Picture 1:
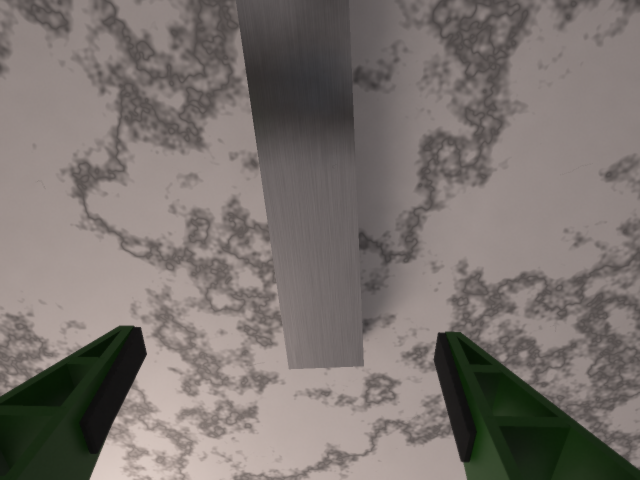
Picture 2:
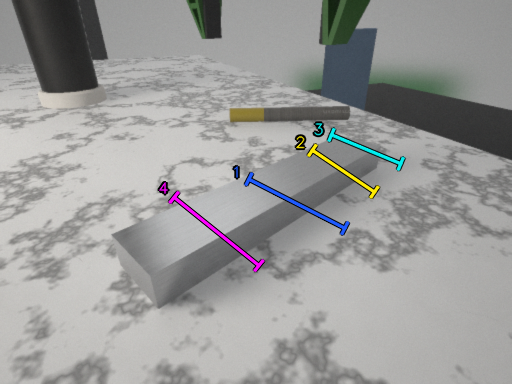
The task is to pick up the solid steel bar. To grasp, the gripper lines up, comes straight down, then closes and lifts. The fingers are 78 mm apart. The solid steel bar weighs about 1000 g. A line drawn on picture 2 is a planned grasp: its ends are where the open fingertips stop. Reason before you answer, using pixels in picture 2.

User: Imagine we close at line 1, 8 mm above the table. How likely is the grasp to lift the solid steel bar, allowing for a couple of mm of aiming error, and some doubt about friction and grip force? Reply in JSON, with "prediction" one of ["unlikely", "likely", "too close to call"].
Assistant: Open fingertips: (248, 179) and (344, 228)
Way in: clear.
The fingers overlap it by 11 mm from their tips.
Width at the pads: 37 mm
Once gripped, the pads press on it head-on.
Weight: about 1000 g
Center of mass: (279, 192), 1 mm horizontally from the middle of where it's gripped
The pads can hold that.
Answer: {"prediction": "likely"}
